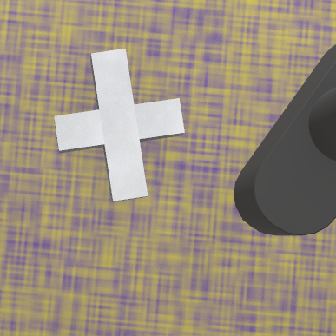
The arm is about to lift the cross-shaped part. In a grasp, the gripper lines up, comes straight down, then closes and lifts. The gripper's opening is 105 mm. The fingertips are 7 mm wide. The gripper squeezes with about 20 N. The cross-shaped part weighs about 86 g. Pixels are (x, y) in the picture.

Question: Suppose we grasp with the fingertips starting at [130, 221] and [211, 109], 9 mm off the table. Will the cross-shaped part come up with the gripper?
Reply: No.
